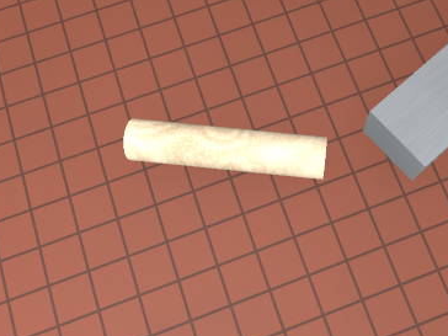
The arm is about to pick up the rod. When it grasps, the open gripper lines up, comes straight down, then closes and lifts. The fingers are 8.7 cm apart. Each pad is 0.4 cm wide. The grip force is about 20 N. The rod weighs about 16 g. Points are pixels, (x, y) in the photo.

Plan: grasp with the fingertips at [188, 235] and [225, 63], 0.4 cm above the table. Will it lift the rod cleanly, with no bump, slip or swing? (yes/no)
yes
